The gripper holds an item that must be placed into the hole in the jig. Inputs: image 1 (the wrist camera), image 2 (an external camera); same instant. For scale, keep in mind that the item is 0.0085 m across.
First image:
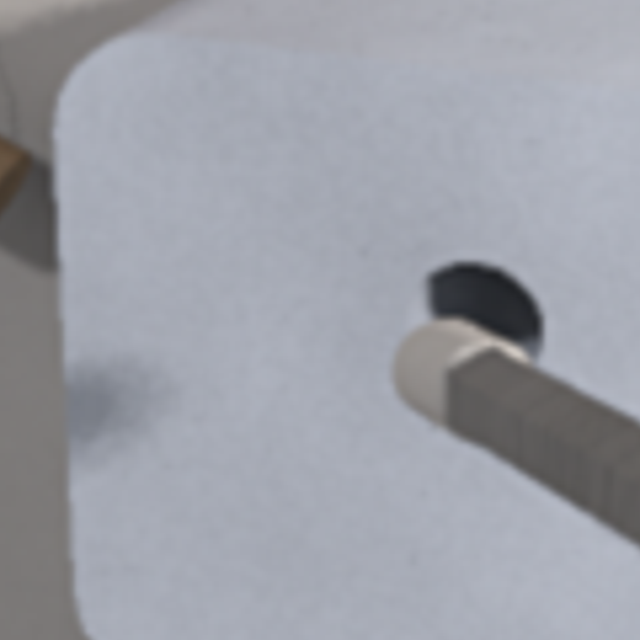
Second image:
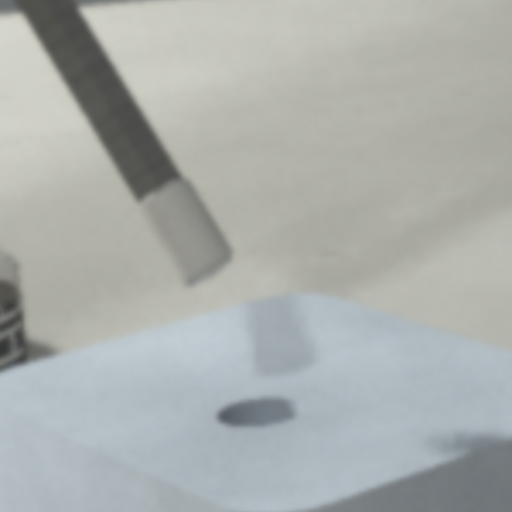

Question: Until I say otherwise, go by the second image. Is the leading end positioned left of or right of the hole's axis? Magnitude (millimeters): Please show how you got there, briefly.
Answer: Leading end at (212, 274), hole at (259, 412)
Gap along the axis ≈ 21.0 mm
Pushed straight in, it lands at (223, 415)
Its miss has a component of 36.1 px left
Scale that way ≈ 6.96 px/mm
Offset = 36.1 / 6.96 = 5.2 mm
Answer: Left, 5.2 mm

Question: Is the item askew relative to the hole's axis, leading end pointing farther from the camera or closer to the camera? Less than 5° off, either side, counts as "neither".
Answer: Closer
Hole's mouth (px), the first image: (476, 325)
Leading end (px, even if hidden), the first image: (440, 367)
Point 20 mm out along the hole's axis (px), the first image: (407, 405)
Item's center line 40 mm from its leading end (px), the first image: (595, 456)
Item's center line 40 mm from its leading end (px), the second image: (70, 42)
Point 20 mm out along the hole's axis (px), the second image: (248, 278)
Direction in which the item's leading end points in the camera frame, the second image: [0.54, 0.82, -0.17]
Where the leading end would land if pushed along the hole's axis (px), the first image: (510, 285)
